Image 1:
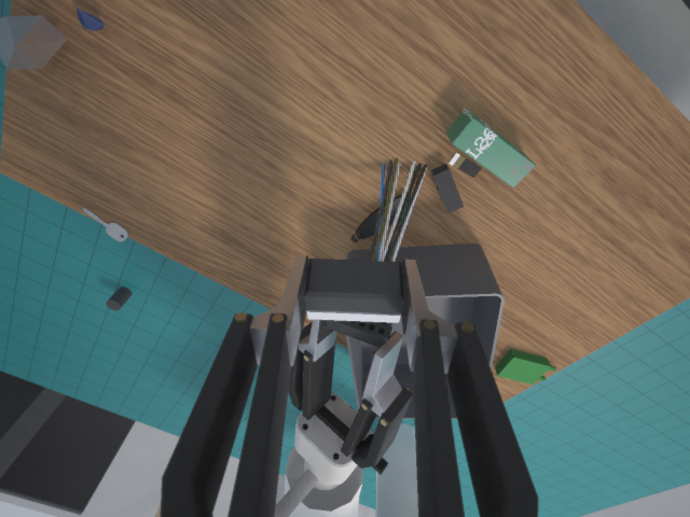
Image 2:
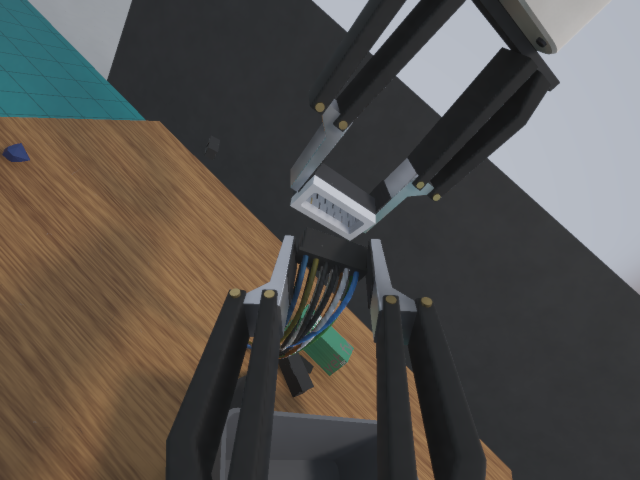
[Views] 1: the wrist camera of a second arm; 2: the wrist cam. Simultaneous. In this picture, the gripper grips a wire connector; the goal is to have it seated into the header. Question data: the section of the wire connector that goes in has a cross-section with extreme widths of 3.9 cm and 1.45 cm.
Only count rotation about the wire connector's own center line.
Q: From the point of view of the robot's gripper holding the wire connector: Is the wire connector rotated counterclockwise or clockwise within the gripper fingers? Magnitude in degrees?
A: clockwise, 19°
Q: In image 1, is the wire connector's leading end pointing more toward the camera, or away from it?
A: toward
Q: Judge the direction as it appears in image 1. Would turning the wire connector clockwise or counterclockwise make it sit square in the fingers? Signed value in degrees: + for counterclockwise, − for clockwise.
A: -19
